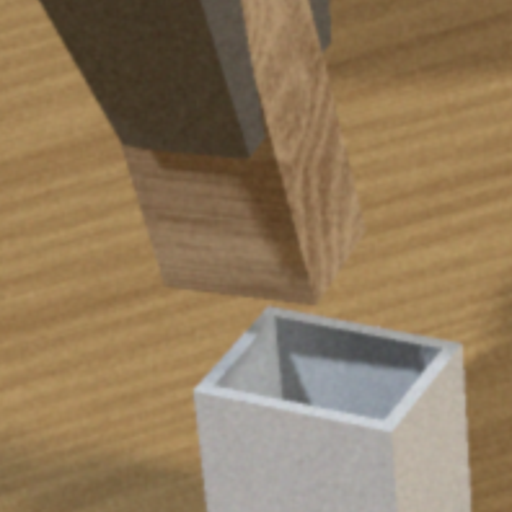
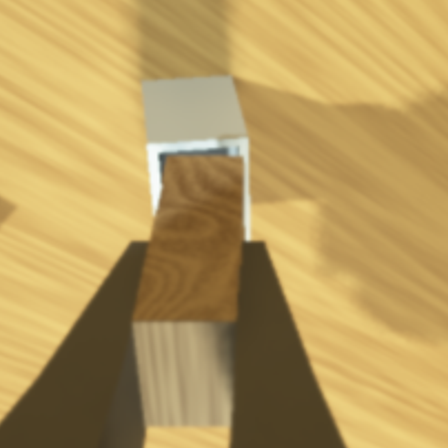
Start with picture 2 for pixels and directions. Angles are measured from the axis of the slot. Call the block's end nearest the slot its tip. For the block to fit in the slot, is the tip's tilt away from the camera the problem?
Yes

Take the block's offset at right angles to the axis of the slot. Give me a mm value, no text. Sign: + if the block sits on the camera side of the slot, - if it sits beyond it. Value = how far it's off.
5.5

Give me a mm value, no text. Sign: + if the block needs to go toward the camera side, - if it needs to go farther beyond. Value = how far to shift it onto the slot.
-5.5

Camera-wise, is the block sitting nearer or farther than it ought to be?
nearer

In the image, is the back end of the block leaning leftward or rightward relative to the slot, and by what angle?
Leftward, 9°
